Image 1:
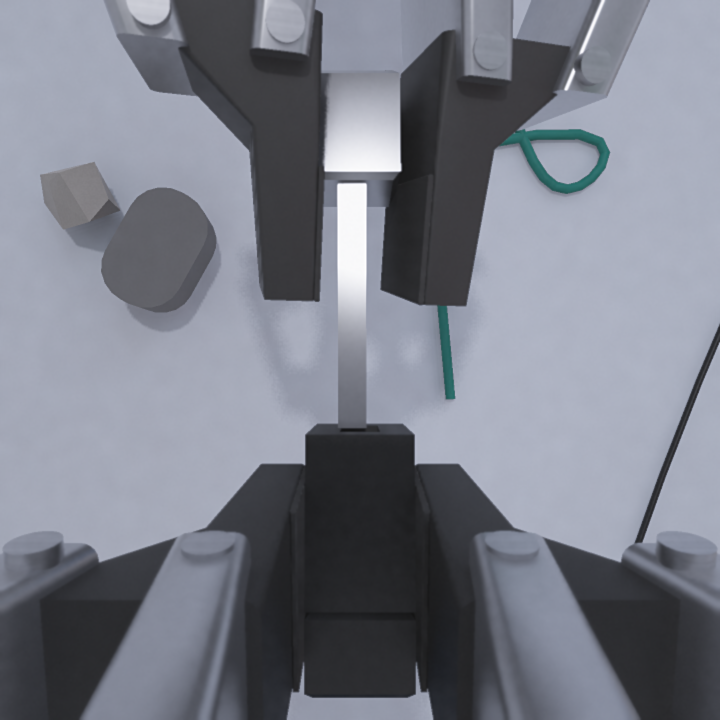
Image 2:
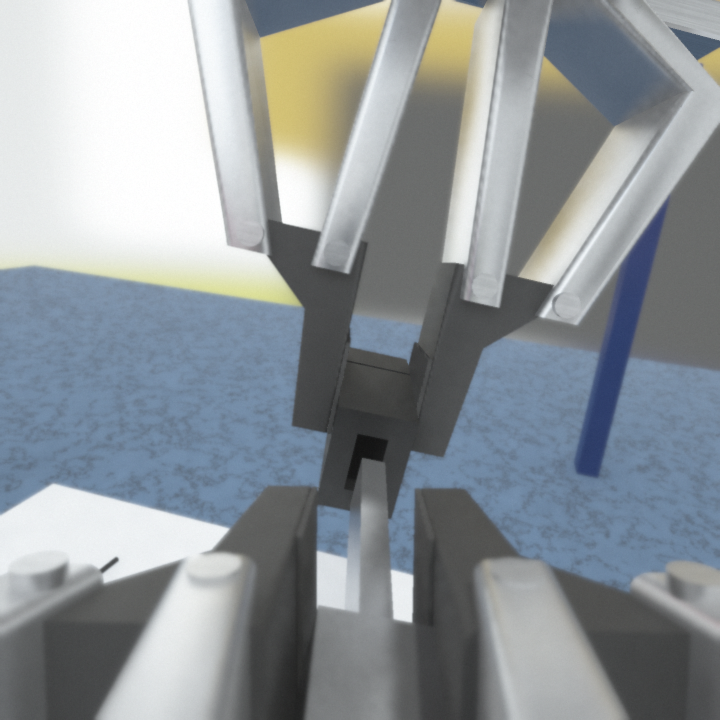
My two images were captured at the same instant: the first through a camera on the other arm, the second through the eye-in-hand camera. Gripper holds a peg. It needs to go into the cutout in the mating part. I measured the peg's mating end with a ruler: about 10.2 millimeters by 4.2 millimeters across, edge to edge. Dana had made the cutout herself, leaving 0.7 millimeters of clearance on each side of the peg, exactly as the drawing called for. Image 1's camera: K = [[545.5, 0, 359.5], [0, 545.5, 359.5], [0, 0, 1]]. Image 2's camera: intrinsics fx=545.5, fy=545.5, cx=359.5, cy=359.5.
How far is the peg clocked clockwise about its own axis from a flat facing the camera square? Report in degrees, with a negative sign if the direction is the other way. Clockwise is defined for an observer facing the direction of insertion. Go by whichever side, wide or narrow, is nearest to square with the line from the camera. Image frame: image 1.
1
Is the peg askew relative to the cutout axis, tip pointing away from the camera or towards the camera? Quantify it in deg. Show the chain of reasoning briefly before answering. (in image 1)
If it were straight, the peg would be seen about 86° from end-on
It's seen about 86° from end-on
Its tail end leans 86 - 86 = 0°
Answer: 0 deg
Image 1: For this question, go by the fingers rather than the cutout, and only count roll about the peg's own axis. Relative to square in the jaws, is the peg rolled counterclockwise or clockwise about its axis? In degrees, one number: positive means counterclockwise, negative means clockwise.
-12
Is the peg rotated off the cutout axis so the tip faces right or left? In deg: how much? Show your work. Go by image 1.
Tip at (352, 425)
50 mm back along its center line: (352, 114)
If it were straight, that would be at (352, 114)
The difference has a component of 0.7 px left
At about 6.19 px/mm, that's 0.7 / 6.19 = 0.1 mm
Its tail end leans asin(0.1 / 50) = 0° that way
Answer: 0 deg
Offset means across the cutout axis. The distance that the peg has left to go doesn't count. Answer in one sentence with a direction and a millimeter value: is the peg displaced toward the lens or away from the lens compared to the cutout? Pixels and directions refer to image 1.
It is displaced 3.8 mm away from the lens.
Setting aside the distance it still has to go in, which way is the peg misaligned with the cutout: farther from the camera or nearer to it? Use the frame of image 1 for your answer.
Farther
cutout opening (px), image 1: (360, 428)
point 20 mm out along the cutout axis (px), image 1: (360, 296)
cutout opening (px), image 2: (365, 465)
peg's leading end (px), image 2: (367, 484)
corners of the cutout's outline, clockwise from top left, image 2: (357, 433), (388, 440), (373, 495), (343, 489)
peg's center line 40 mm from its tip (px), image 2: (366, 679)
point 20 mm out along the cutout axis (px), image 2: (364, 536)
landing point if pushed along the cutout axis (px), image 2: (367, 483)
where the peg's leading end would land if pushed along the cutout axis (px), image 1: (352, 426)
